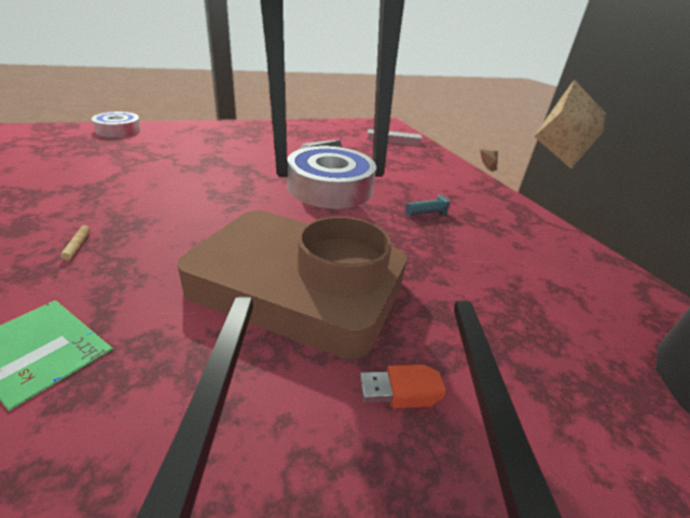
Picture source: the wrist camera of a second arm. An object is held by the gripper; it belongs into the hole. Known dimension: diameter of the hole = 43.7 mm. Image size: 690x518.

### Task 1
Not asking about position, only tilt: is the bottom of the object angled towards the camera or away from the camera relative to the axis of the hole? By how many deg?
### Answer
2° away
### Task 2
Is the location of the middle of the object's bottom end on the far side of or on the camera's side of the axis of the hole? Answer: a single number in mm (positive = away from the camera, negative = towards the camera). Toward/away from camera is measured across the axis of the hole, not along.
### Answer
+13.8
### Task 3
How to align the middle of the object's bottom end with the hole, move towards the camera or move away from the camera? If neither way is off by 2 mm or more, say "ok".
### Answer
Towards
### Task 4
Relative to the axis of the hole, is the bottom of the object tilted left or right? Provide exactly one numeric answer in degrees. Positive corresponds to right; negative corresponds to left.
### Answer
0
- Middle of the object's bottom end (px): (330, 187)
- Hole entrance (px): (345, 238)
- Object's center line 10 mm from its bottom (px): (331, 168)
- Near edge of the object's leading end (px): (327, 208)
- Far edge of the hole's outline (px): (346, 218)
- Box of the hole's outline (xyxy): [301, 217, 388, 263]
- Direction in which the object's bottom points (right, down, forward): [-0.09, 0.79, 0.60]
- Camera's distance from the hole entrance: 19.4 cm
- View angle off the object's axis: 65°
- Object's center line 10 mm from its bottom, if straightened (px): (331, 168)
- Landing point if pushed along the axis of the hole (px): (328, 223)
